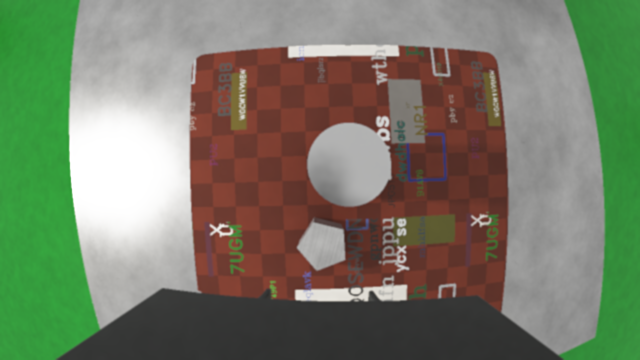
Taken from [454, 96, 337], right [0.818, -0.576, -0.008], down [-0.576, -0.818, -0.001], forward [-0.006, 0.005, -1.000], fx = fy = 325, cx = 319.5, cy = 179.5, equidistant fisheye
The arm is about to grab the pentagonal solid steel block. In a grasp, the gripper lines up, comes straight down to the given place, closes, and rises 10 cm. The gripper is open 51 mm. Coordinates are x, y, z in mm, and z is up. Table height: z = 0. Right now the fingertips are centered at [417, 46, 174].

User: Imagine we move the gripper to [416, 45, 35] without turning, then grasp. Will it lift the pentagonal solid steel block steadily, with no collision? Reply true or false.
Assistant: true

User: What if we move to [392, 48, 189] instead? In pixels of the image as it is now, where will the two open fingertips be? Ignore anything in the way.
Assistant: [226, 326] and [327, 332]

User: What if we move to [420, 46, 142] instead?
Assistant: [283, 276] and [365, 277]
